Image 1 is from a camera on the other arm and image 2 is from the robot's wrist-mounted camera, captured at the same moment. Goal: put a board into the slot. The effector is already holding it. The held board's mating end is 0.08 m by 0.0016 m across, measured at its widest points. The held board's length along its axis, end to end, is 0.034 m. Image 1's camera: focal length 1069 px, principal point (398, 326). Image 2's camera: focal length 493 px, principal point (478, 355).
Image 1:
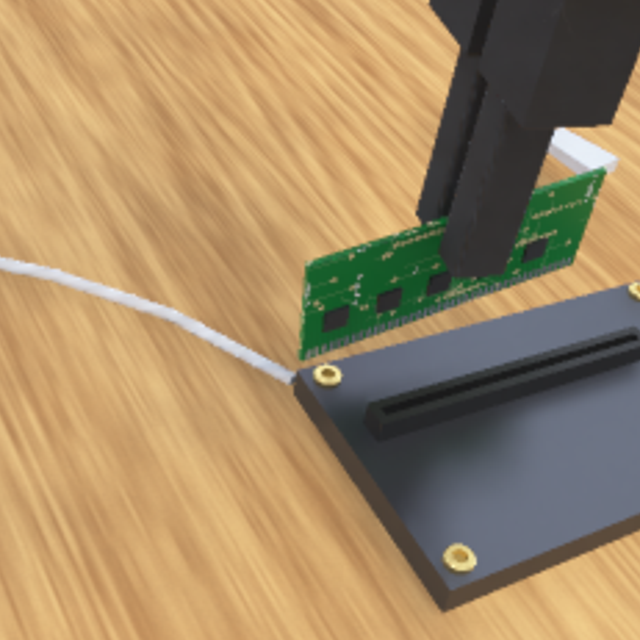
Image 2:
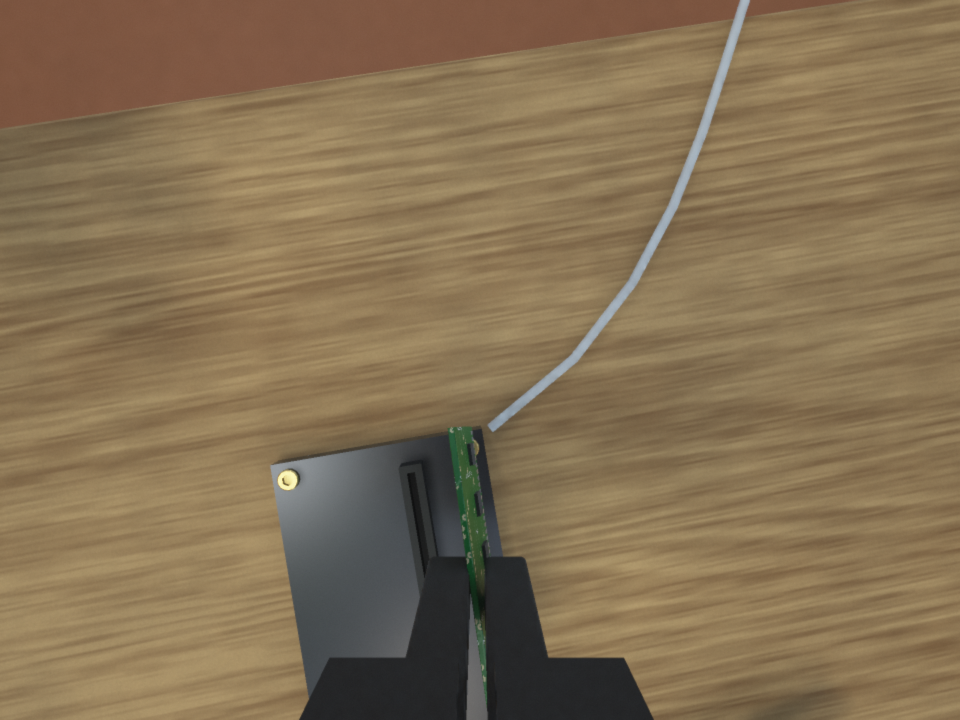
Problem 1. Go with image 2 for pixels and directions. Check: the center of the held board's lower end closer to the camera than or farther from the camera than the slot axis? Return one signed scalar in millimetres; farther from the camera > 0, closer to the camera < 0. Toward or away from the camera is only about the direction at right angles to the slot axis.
-15
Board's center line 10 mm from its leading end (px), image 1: (448, 283)
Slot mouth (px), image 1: (519, 370)
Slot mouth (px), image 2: (431, 597)
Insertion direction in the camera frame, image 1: [-0.18, 0.75, 0.63]
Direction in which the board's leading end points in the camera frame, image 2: [0.12, 0.14, 0.98]
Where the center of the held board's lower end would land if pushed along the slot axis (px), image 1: (436, 332)
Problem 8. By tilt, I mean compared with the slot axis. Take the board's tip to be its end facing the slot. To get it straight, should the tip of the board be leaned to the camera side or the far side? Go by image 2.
Lean it 8° to the camera side.
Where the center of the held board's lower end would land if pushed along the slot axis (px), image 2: (486, 547)
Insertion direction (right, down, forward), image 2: [-0.04, 0.01, 1.00]
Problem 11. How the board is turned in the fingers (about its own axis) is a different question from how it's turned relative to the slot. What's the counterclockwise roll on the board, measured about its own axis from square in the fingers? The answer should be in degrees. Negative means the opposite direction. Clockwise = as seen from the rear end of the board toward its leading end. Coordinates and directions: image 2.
9
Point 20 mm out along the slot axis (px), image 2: (428, 631)
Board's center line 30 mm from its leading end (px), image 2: (476, 589)
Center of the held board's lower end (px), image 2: (488, 557)
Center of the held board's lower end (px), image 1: (442, 308)
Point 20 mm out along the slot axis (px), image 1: (540, 310)
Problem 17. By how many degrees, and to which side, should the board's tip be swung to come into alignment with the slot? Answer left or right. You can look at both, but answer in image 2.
9 degrees, left
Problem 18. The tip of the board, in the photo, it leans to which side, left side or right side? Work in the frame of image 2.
right
